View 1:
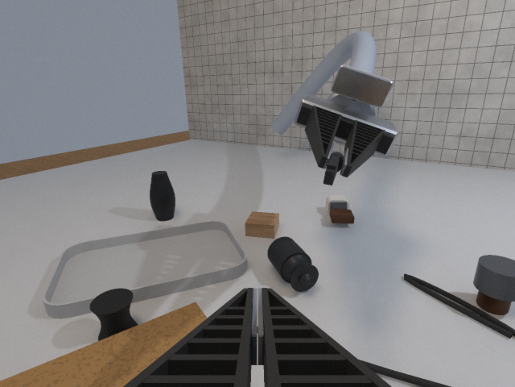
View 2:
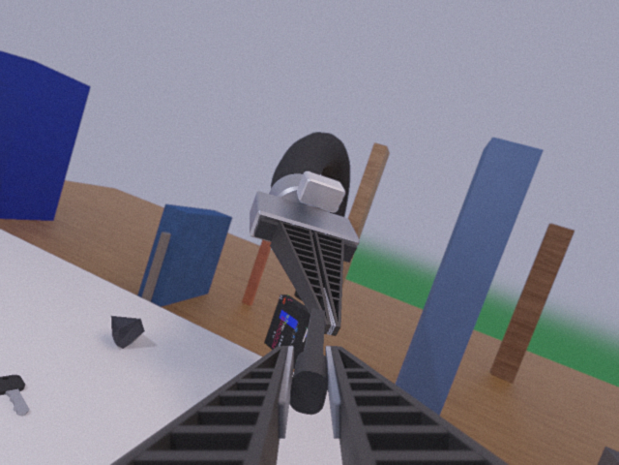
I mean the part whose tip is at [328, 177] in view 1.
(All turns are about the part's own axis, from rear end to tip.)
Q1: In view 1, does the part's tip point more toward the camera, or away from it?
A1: Toward
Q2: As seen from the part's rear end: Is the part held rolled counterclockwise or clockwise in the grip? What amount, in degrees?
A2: Clockwise, 12°
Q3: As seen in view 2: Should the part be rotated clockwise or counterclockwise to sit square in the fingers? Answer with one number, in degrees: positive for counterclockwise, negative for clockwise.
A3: 12
